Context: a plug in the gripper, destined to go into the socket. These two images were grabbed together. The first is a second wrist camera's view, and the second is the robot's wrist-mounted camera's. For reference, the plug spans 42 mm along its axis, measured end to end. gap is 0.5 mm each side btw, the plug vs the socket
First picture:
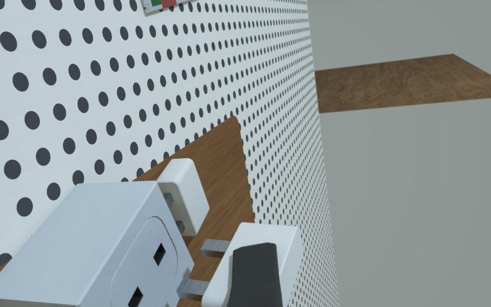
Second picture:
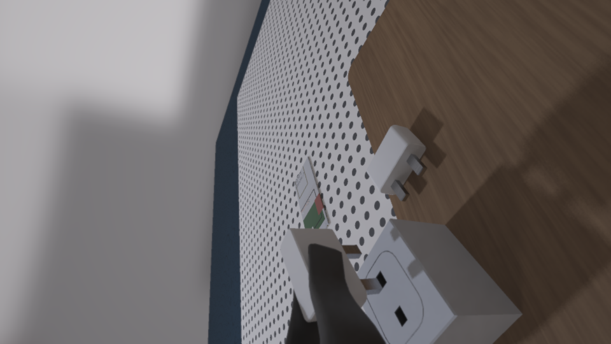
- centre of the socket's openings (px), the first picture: (148, 276)
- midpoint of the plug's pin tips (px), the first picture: (192, 266)
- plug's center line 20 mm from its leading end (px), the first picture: (235, 272)
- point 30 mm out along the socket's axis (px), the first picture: (218, 279)
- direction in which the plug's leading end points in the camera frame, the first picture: [-0.91, 0.00, 0.41]
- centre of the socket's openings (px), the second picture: (390, 297)
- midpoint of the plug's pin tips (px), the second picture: (368, 267)
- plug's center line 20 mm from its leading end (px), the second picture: (336, 269)
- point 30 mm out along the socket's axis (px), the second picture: (340, 296)
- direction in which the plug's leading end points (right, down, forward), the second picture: [0.88, 0.10, 0.47]
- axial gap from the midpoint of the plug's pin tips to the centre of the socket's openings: 12.2 mm
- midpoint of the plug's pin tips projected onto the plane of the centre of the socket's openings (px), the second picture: (387, 268)
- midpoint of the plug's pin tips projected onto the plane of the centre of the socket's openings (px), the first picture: (166, 265)
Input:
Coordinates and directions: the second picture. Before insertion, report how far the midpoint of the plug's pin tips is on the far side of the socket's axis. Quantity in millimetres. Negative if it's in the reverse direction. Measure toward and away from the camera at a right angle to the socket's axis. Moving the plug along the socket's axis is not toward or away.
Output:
1.7
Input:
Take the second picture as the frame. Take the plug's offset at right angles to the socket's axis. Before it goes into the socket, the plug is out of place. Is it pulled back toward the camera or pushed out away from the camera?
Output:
Pushed out
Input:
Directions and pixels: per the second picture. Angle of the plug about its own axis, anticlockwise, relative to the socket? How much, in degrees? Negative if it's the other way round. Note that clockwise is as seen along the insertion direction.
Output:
-2
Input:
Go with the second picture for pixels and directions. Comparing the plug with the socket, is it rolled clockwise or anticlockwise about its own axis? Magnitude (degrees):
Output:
2° clockwise
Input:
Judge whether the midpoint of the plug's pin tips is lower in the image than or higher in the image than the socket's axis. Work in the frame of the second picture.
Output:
higher
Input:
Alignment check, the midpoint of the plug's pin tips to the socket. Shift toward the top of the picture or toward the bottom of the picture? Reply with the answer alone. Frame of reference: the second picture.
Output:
down
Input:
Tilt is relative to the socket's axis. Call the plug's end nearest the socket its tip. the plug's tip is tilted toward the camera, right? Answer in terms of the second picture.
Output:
no
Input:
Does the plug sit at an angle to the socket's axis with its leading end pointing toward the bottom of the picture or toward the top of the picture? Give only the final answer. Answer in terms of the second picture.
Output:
up
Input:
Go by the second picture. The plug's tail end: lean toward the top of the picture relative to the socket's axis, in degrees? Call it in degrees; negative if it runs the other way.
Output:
-4
